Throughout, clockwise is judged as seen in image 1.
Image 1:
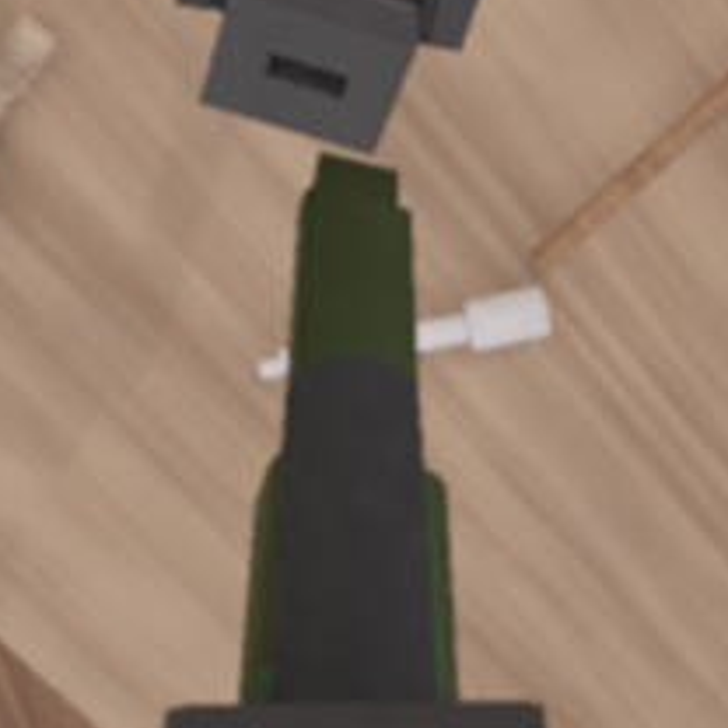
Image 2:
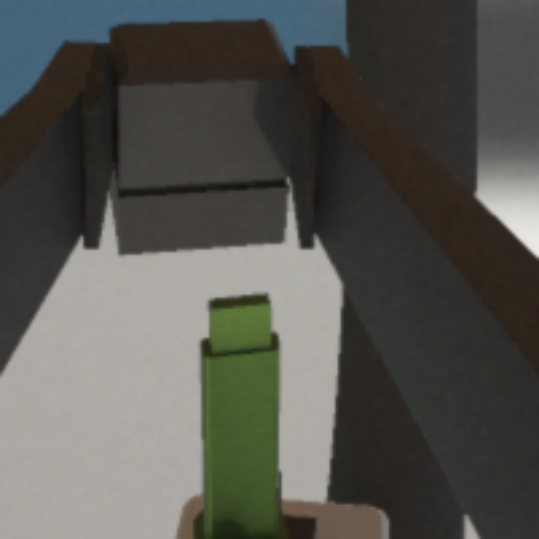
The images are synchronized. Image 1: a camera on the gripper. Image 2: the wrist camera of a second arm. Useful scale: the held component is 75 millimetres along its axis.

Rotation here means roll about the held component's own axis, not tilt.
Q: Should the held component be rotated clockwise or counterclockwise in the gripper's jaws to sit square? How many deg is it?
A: counterclockwise, 17°

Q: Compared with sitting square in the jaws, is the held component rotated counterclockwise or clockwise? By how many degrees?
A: clockwise, 17°

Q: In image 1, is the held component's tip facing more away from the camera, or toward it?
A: away
